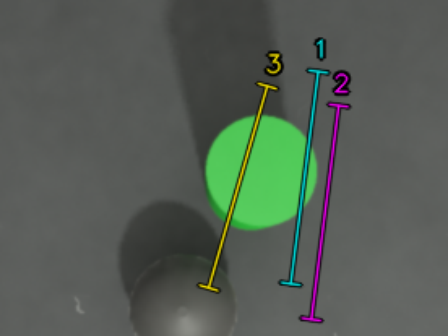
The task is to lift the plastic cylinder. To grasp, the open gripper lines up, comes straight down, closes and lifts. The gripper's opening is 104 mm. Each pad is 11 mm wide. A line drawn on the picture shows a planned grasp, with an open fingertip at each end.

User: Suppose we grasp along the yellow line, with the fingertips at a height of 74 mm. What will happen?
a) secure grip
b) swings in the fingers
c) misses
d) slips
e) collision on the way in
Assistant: a
